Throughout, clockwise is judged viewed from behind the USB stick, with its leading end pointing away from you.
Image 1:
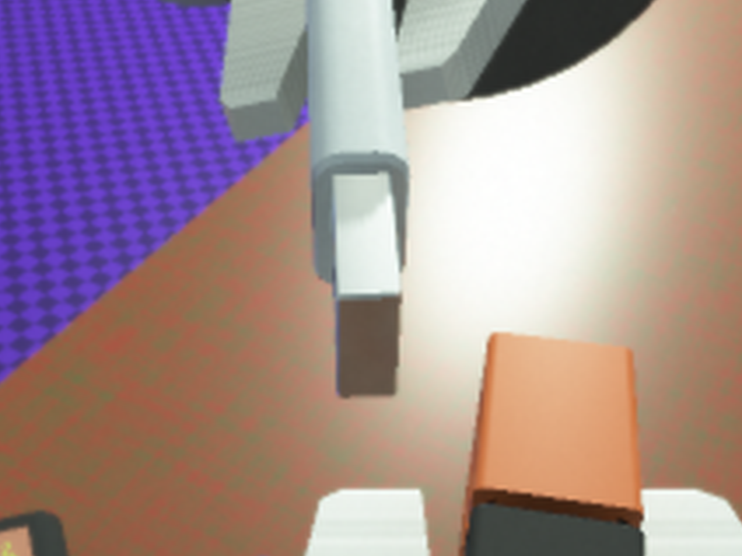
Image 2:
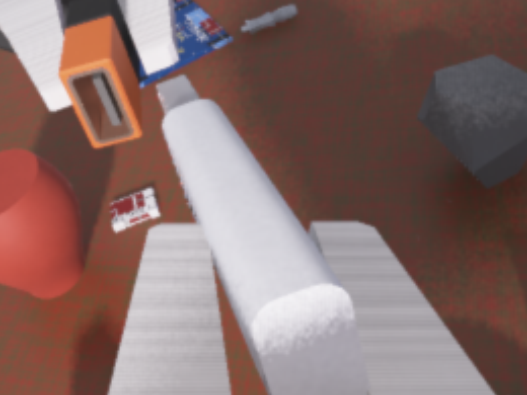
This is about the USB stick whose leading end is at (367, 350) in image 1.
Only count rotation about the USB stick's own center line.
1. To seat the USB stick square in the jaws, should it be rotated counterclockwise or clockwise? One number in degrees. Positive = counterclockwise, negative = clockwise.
-18
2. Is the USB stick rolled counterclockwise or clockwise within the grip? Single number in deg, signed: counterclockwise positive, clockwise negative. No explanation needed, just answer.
+18
